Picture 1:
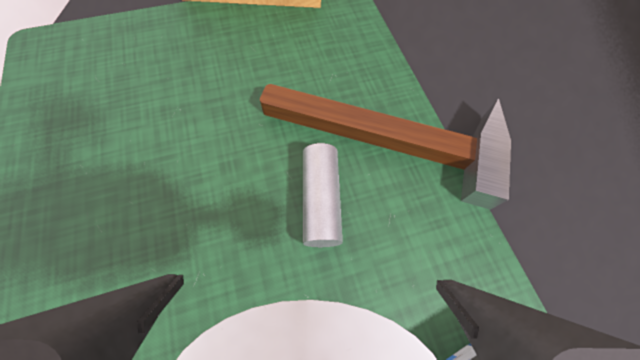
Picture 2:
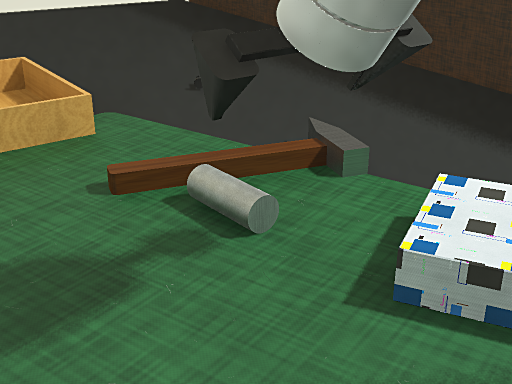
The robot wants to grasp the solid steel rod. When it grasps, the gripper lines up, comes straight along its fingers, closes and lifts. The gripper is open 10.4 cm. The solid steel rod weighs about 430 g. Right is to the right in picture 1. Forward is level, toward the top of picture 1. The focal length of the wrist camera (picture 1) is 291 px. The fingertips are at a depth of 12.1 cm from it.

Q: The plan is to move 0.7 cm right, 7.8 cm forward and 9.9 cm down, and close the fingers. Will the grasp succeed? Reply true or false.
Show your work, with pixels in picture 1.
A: Open fingertips: (257, 191) and (382, 194)
Their height above the table: 1.1 cm
Way in: clear.
The fingers overlap it by 2.5 cm from their tips.
Width at the pads: 2.9 cm
Once gripped, the pads press on it head-on.
Weight: about 430 g
Center of mass: (321, 194)
The pads can hold that.
Answer: true

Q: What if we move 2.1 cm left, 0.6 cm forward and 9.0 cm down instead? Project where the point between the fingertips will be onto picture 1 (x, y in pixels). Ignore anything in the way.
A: (280, 282)

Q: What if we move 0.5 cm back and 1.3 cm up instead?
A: (311, 293)
